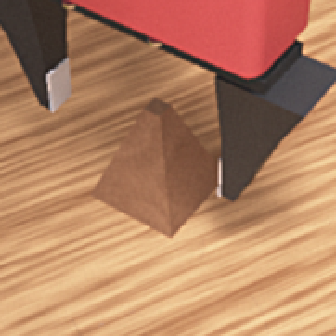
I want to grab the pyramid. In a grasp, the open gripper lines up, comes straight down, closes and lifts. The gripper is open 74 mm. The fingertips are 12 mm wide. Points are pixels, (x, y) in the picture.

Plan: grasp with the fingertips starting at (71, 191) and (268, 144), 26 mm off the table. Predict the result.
A finger catches its edge, and pushes it aside.
